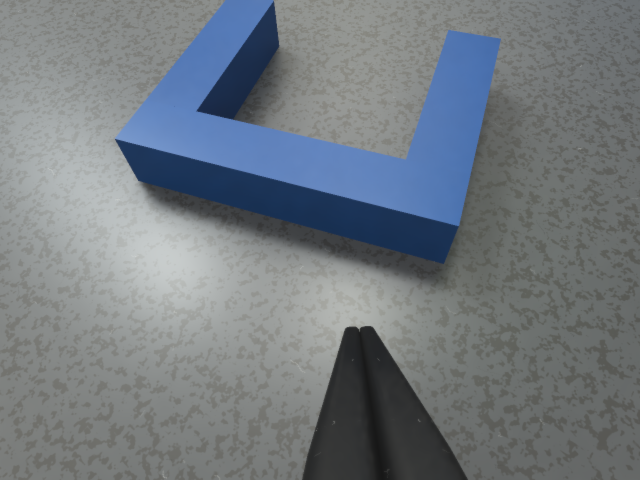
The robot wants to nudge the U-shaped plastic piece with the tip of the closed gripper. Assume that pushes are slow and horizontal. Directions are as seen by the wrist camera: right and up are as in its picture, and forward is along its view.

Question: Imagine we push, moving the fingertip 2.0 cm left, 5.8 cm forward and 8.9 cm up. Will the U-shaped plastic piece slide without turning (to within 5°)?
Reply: Yes.

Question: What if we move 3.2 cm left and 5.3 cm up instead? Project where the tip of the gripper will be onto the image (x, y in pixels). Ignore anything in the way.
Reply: (267, 182)
